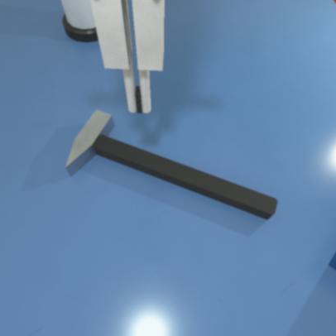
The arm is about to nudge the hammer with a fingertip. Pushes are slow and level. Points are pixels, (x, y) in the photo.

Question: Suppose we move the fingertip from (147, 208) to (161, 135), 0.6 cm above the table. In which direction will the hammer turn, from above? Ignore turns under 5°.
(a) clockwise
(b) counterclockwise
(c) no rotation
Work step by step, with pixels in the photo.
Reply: In the photo, it goes mostly up.
The center of mass is at (103, 143).
The push's line passes right of the center of mass.
Pushing up, right of the center of mass, turns it counterclockwise.
Answer: b
